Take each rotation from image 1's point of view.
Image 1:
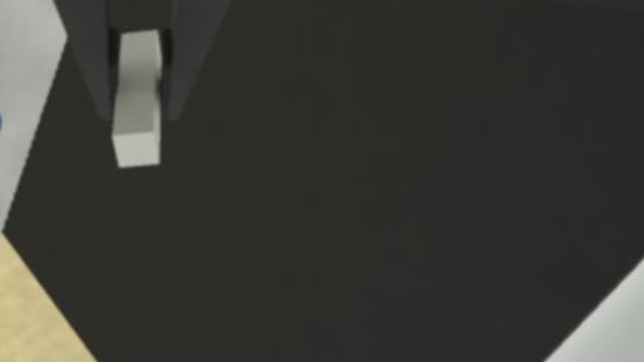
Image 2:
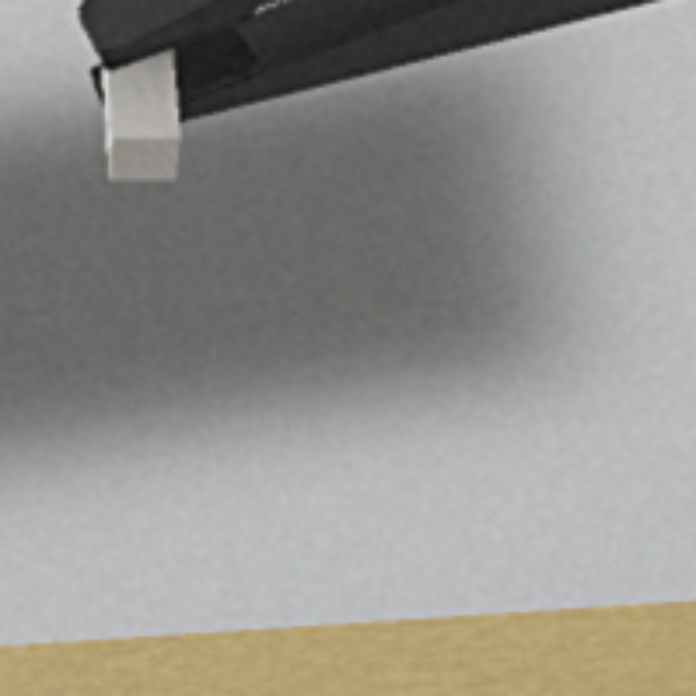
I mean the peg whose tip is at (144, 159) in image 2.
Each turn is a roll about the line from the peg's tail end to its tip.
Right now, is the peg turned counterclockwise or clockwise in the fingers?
counterclockwise
